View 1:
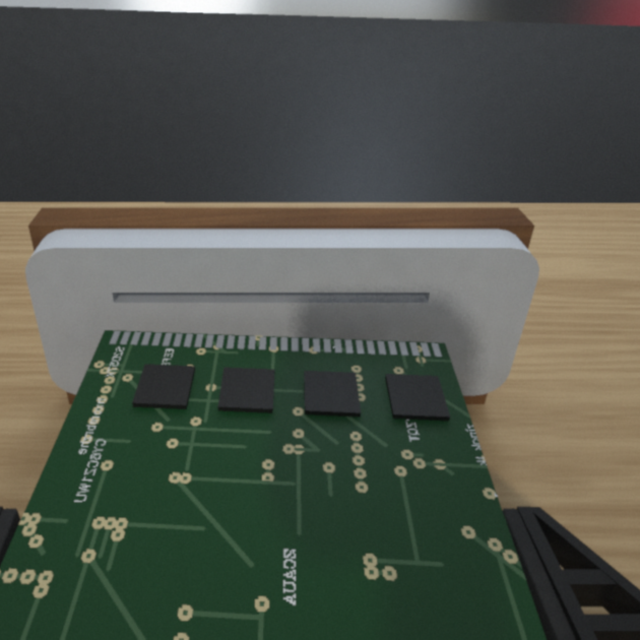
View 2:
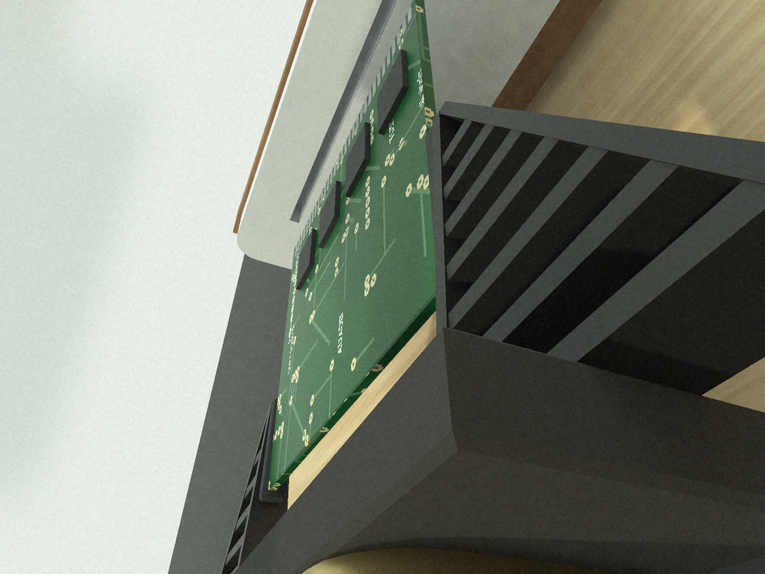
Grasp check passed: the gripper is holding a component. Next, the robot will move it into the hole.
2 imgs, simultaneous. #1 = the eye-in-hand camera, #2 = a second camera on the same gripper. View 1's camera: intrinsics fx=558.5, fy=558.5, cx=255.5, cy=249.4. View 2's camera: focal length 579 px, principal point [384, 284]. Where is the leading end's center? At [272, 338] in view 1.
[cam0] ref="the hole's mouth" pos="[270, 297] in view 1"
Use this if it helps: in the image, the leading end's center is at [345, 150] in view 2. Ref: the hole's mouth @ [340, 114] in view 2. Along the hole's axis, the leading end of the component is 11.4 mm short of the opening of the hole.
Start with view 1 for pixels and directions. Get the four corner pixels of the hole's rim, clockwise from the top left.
[113, 292], [428, 292], [426, 302], [115, 302]
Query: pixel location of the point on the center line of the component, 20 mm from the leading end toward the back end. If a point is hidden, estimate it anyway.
[268, 421]
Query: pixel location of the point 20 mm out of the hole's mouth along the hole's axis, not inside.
[273, 362]
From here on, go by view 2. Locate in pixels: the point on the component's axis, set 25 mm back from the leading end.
[341, 247]
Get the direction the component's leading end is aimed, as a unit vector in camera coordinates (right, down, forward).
[-0.01, -0.80, 0.60]
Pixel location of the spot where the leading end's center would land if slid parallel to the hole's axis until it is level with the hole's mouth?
[347, 116]
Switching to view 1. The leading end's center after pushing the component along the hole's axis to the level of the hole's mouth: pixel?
[270, 303]
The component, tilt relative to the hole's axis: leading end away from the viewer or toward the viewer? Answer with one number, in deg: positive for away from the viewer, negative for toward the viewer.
-1.8
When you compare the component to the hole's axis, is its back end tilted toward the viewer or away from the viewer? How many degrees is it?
1.8 degrees away
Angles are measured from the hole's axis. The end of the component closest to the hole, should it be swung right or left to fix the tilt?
It should be swung left.
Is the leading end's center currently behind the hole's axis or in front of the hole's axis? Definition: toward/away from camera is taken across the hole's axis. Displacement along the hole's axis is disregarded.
behind
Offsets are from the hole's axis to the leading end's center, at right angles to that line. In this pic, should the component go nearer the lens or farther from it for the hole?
Nearer
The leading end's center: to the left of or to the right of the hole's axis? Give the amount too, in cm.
0.01 cm left
